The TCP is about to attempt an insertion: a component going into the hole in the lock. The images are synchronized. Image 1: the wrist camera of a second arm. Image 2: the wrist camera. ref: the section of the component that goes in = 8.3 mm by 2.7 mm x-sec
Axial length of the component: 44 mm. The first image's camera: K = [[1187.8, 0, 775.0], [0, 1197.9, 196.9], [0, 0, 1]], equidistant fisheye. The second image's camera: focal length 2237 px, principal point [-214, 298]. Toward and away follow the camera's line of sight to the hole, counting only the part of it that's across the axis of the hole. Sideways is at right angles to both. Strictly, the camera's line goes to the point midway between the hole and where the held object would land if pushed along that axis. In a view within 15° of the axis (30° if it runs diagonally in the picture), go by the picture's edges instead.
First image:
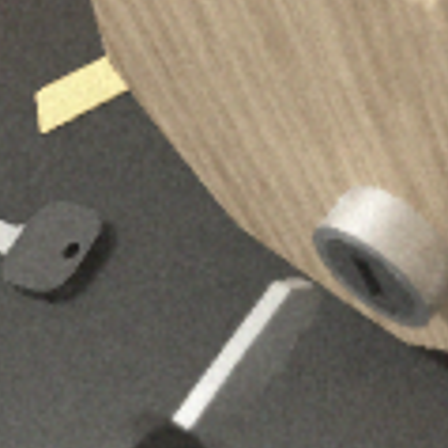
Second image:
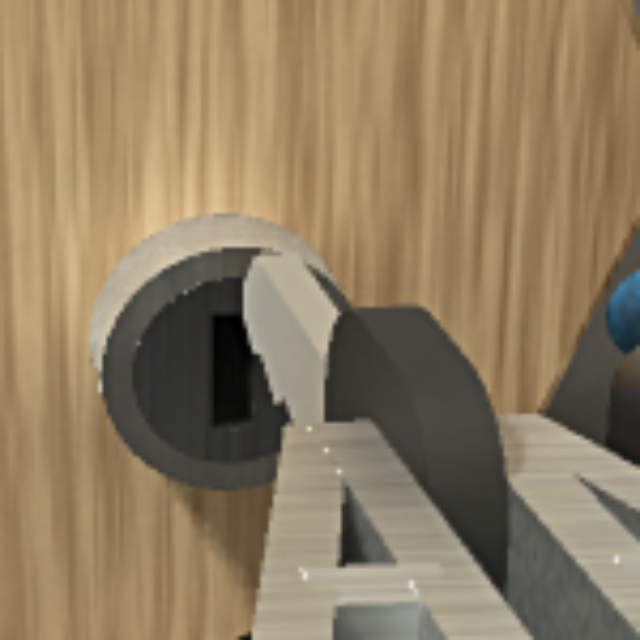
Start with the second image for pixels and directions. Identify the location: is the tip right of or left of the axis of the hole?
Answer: right

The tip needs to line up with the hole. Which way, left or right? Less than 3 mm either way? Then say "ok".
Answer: left

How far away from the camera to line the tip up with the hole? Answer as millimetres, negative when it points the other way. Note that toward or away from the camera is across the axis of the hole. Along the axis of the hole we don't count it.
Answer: 8

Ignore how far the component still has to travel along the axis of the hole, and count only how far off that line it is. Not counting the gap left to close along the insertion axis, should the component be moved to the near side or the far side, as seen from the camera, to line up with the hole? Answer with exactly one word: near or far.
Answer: far

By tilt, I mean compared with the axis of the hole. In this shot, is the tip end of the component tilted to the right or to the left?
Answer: It's tilted to the left.

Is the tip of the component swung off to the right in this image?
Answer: No.
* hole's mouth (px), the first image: [370, 278]
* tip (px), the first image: [309, 287]
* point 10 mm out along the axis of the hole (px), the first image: [323, 338]
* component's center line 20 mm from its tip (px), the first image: [212, 421]
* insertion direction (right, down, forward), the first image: [0.44, -0.70, 0.57]
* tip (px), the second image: [264, 298]
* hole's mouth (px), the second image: [233, 371]
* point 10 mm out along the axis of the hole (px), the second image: [257, 428]
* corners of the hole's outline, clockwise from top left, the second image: [211, 314], [256, 312], [254, 426], [210, 428]
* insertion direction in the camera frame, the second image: [0.02, -0.35, 0.94]
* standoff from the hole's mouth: 8 mm
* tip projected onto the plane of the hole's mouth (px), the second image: [242, 255]
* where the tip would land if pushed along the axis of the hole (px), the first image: [351, 236]

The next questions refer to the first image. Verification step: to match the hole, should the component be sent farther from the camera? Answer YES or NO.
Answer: YES

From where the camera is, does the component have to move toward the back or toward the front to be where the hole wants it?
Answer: back
